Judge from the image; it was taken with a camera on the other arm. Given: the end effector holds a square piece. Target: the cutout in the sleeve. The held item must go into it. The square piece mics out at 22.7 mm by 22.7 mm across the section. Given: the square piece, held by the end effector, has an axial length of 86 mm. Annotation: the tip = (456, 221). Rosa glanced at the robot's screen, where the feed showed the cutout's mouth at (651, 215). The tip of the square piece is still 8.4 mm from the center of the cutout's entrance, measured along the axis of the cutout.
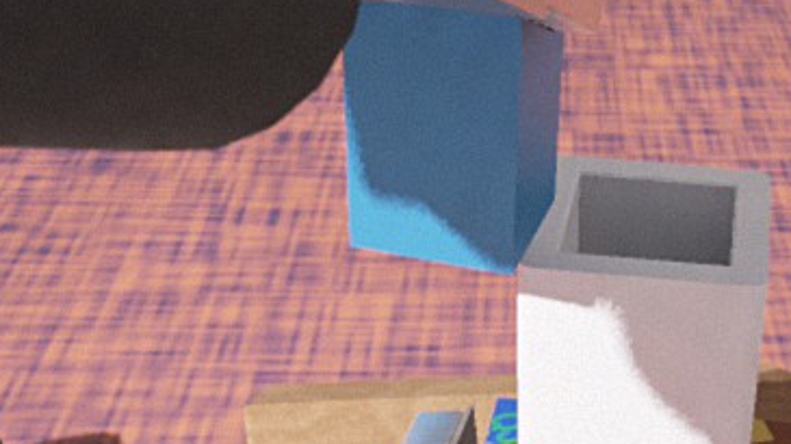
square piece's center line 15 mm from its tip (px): (457, 124)
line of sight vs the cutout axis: 61°
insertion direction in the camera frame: [-0.06, 0.82, 0.57]
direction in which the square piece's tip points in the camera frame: [-0.10, 0.82, 0.56]
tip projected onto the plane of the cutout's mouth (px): (458, 272)

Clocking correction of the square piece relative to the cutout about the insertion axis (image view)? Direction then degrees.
CCW 7 deg

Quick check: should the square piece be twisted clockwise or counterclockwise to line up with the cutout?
counterclockwise

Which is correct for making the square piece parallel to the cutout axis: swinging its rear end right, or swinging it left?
left

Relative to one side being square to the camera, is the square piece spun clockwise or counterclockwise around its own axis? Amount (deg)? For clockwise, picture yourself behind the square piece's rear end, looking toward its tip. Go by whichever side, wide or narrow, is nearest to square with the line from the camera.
18° clockwise

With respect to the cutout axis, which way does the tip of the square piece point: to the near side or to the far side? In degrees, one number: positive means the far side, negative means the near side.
0

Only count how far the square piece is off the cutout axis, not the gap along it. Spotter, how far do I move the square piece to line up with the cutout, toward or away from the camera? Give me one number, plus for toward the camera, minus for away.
-18.1 mm

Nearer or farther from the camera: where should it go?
farther
